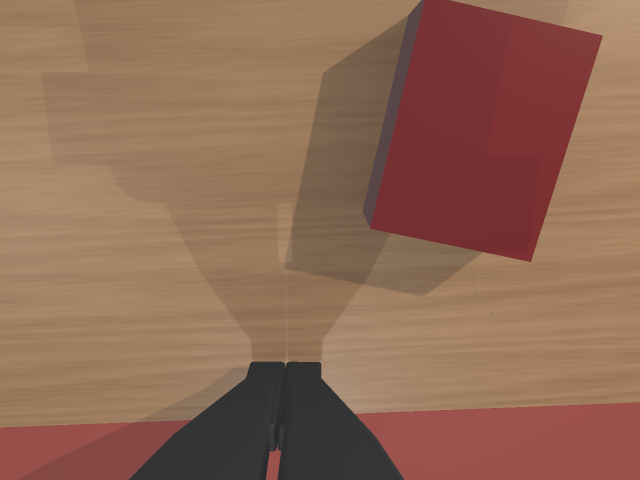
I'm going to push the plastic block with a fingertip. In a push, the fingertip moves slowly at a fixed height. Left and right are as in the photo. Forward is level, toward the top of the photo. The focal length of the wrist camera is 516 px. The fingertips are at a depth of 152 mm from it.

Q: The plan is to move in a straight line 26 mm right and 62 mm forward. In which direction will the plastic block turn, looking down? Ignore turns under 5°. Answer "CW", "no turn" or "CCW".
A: CW

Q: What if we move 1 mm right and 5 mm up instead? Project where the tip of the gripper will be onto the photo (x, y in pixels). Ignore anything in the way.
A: (289, 381)
